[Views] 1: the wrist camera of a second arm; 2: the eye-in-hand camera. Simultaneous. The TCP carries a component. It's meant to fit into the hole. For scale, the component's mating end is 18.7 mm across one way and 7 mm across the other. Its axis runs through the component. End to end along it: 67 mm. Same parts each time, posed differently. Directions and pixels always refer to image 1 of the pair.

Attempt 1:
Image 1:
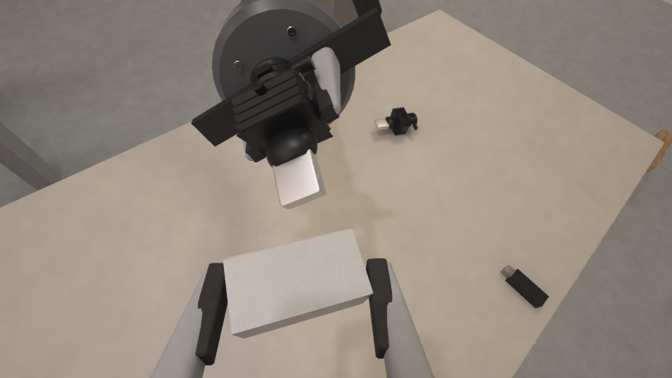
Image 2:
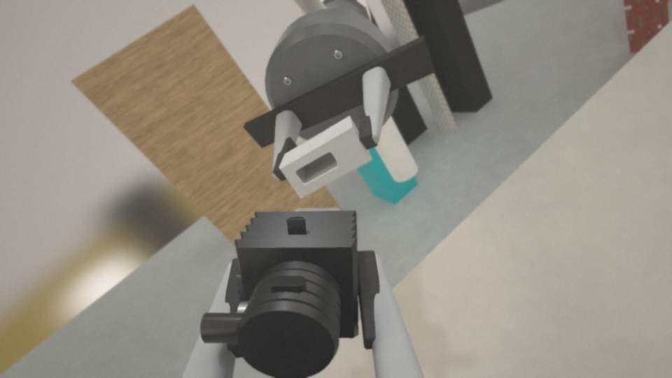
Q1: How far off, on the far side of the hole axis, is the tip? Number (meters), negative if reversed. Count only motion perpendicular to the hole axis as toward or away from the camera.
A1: 0.012
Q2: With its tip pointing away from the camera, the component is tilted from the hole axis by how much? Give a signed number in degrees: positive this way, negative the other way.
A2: 6
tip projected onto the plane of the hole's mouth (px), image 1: (317, 254)
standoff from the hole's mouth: 0.023 m

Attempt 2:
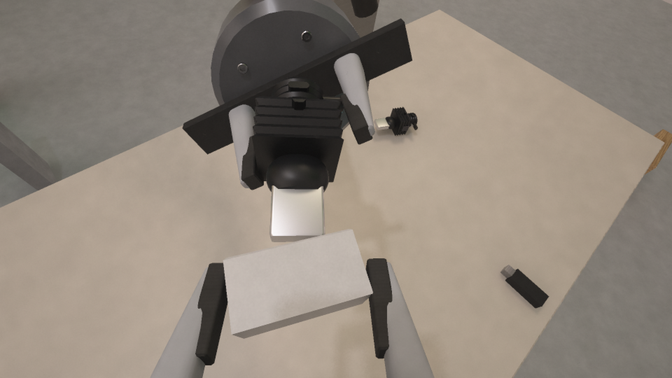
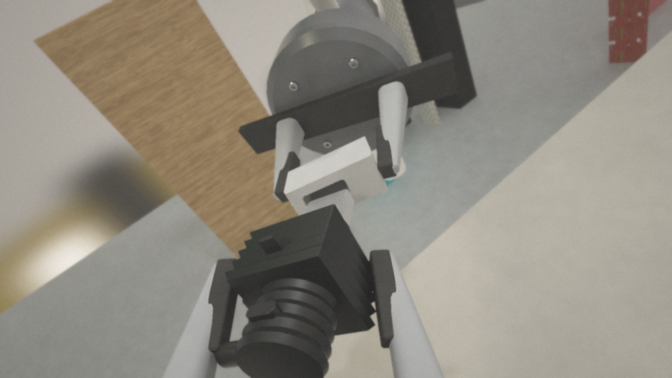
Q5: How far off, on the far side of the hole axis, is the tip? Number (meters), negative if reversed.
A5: 0.001
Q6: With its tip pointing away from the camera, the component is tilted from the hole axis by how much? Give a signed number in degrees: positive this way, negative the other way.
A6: 1
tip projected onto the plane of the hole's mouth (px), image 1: (300, 250)
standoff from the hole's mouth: 0.004 m
